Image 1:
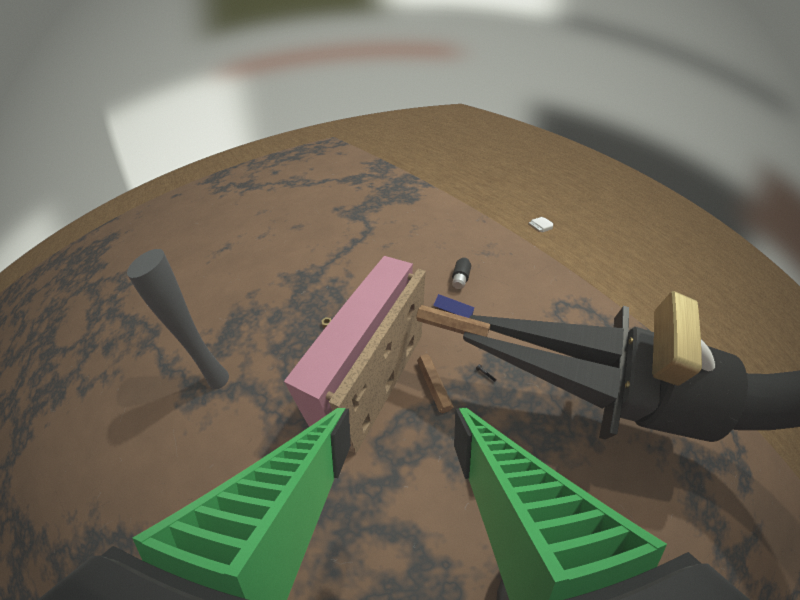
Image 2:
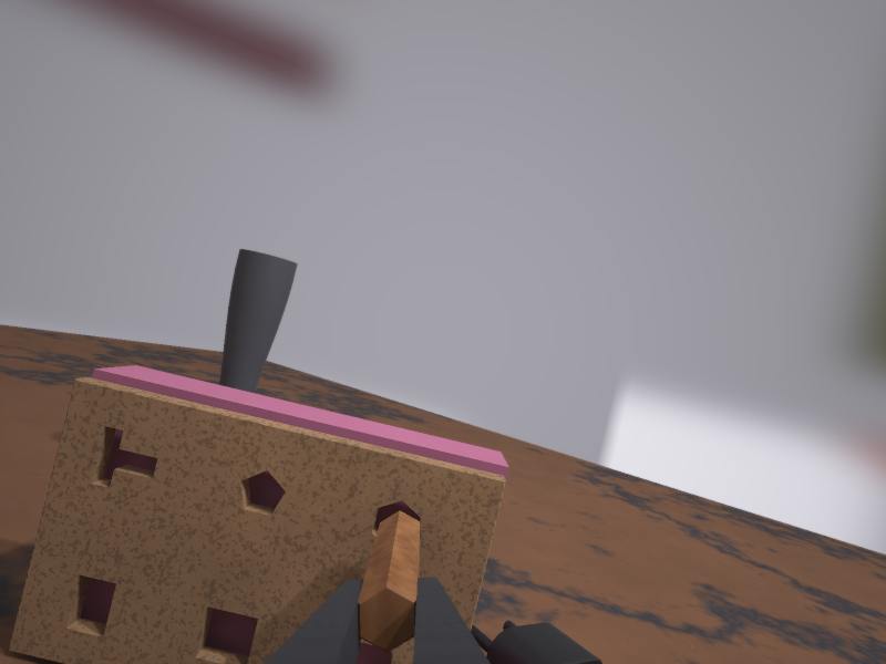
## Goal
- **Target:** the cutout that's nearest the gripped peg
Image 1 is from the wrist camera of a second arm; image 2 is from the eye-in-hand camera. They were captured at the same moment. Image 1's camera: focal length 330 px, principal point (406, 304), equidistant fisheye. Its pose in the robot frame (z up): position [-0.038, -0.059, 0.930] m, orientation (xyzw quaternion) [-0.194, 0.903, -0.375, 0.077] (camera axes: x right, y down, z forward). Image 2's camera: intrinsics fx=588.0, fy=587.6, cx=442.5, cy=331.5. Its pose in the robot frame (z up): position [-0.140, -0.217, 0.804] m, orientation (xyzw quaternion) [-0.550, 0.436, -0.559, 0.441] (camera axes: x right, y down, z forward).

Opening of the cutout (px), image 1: (411, 311)
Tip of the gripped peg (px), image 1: (418, 312)
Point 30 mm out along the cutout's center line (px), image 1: (448, 324)
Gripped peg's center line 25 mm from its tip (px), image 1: (450, 321)
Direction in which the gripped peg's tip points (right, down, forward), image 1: [-0.92, -0.26, 0.30]
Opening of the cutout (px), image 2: (396, 525)
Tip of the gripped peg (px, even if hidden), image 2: (400, 533)
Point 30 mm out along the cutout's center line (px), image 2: (387, 566)
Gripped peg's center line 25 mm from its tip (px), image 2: (395, 564)
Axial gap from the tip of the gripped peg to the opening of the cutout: 5.8 mm
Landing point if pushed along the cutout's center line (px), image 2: (401, 526)
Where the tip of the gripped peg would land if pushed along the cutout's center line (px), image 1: (411, 310)
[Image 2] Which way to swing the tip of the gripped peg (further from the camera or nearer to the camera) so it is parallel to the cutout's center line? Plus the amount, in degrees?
2.1 deg nearer
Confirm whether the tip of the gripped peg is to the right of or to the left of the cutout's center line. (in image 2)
Right
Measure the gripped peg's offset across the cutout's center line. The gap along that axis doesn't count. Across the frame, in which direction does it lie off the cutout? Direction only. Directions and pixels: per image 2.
right
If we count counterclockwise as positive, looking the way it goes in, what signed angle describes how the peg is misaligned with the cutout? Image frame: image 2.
14.5°
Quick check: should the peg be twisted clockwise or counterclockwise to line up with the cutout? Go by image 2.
clockwise
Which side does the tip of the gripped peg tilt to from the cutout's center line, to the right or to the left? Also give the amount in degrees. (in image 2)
0.9 deg left
